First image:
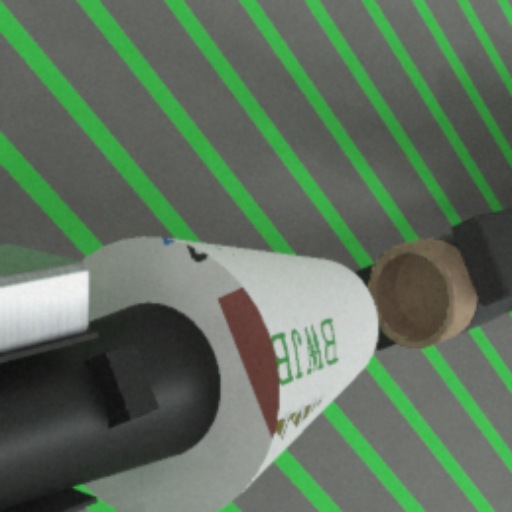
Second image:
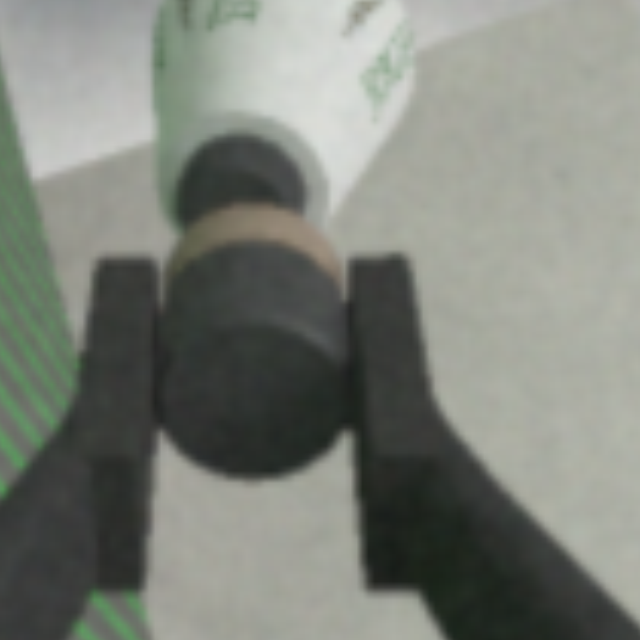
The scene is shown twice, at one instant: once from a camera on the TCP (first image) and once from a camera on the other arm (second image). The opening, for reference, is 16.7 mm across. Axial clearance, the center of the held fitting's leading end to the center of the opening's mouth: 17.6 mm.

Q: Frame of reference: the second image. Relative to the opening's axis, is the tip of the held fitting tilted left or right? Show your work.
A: Tip at [234, 218]
50 mm back along its center line: [283, 52]
If it were straight, that would be at [236, 59]
The difference has a component of 47.4 px right
At about 6.8 px/mm, that's 47.4 / 6.8 = 7.0 mm
Its back end leans asin(7.0 / 50) = 8° that way, so its tip points left
So: Left
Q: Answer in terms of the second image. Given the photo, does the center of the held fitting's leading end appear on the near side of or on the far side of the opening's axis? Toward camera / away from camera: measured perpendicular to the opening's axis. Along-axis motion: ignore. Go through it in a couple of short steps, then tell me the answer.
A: The second image: tip at [234, 218], opening at [252, 284]
The first image: tip at [341, 315], opening at [410, 296]
Let g be the gap along the axis, d the offset away from the second image's camera, and s the offset to the right in the second image
s ≈ -2.1 mm
In the second image it looks 8.1 mm out along the axis: 0.5 g - 0.87 d - 0.01 s = 8.1
In the first image it looks 12.3 mm out along the axis: 0.6 g + 0.08 d - 0.8 s = 12.3
Solving: g = 17.6 mm, d = 0.8 mm
So: Far side
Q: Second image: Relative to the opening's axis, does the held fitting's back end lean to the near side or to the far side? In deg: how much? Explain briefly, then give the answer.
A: Tip at [234, 218]
50 mm back along its center line: [283, 52]
If it were straight, that would be at [236, 59]
The difference has a component of 8.7 px to the near side
At about 6.43 px/mm, that's 8.7 / 6.43 = 1.4 mm
Its back end leans asin(1.4 / 50) = 2° that way, so its tip points to the far side
So: Near side, 2°
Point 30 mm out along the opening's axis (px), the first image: [304, 331]
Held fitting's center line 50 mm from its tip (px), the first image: [138, 385]
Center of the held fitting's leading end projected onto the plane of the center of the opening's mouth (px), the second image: [233, 291]
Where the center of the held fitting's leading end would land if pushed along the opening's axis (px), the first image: [400, 296]
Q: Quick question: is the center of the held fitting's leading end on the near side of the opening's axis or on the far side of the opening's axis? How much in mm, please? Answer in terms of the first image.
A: Far side, 2.2 mm
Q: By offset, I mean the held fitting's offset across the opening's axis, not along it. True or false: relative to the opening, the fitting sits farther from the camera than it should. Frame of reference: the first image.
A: True
